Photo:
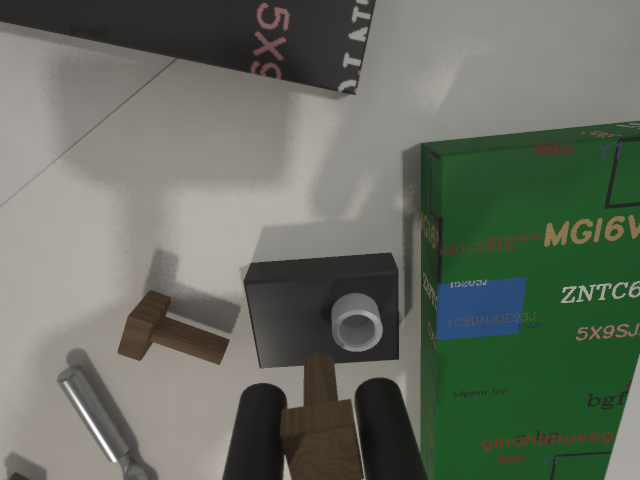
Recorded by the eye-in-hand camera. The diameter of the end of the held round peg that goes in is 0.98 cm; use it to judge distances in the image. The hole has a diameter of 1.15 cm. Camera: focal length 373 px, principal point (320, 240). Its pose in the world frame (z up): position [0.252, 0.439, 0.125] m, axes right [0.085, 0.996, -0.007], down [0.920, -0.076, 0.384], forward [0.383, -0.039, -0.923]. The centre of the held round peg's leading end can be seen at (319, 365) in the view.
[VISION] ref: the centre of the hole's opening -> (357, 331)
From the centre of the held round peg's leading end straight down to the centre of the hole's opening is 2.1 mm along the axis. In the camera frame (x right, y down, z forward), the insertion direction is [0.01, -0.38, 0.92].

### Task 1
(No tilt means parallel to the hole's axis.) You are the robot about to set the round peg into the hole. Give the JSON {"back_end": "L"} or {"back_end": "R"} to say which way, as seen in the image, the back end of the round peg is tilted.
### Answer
{"back_end": "R"}
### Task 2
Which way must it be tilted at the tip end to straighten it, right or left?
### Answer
right
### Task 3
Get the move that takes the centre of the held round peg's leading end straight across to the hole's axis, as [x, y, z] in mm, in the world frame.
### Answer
[-10.6, 12.9, 0.0]
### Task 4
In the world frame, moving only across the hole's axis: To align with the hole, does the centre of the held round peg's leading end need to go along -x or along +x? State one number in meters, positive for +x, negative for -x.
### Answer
-0.0106
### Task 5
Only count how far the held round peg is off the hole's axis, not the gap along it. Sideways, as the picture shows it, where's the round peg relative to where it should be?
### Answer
Too far left
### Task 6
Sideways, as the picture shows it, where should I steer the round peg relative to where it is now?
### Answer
Further right
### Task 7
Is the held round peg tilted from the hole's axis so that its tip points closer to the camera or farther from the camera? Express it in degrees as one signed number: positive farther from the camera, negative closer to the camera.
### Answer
+4
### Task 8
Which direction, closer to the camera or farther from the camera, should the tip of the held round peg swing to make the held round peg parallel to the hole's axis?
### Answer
closer
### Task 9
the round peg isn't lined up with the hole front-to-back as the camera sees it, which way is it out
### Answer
back, away from the camera
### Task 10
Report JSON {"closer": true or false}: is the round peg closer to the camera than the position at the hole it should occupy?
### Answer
{"closer": false}
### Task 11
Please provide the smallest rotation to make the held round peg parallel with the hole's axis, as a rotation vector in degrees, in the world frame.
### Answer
[2, 4, 0]
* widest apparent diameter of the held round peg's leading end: 30 px
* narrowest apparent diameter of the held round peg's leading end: 26 px
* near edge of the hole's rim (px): (356, 316)
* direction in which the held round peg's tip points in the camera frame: [-0.03, -0.31, 0.95]
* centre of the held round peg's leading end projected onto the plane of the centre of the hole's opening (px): (319, 360)
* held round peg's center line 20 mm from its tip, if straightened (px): (318, 416)
